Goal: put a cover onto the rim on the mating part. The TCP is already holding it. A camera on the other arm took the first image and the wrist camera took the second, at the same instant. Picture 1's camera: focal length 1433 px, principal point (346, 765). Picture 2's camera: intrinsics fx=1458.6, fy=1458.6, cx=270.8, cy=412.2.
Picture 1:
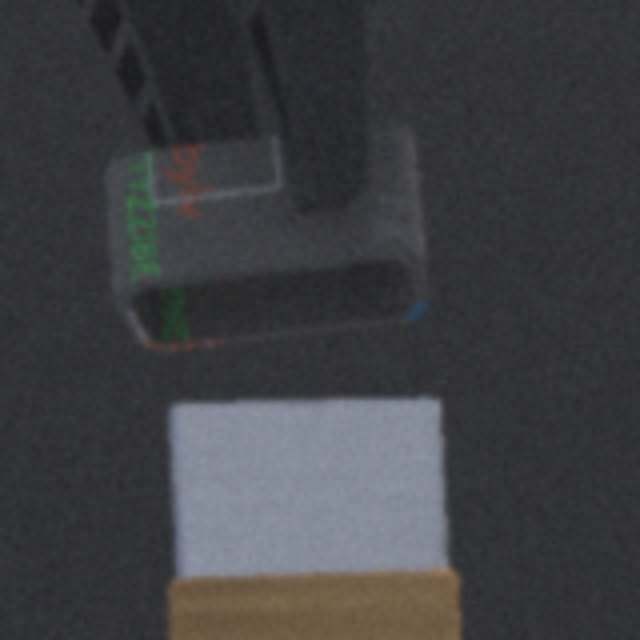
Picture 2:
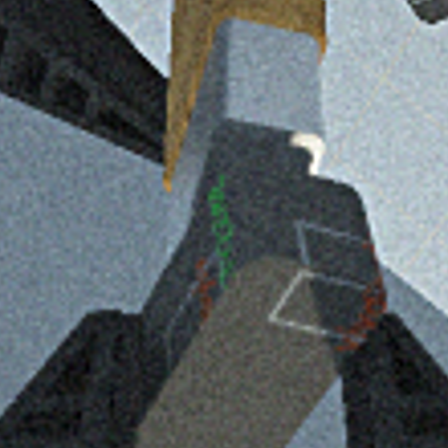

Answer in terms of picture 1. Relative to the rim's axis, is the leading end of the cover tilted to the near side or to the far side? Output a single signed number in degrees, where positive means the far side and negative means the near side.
-7

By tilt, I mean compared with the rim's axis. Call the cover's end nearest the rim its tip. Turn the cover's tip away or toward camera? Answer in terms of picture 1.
away

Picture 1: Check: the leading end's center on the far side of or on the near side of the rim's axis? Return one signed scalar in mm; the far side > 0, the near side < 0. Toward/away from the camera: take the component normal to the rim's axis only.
-1.2

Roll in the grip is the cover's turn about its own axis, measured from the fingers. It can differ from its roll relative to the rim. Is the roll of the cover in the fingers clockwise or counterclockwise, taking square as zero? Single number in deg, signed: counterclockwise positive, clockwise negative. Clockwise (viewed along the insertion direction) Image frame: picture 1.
-25

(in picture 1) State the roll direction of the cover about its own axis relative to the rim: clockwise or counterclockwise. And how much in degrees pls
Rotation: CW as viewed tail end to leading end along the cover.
10° clockwise
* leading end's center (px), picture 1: (275, 304)
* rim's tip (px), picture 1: (302, 417)
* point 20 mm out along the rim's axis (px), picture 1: (293, 230)
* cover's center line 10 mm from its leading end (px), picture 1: (267, 215)
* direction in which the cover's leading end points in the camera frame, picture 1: [0.08, 0.99, -0.13]
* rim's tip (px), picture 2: (241, 220)
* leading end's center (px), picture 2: (238, 278)
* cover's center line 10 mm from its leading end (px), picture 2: (249, 348)
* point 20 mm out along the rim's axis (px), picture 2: (241, 352)
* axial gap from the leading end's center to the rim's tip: 11.7 mm
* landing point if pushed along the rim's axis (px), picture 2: (238, 203)
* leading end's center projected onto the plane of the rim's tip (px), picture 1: (280, 415)

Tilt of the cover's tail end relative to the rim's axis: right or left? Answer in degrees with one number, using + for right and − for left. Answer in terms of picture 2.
7
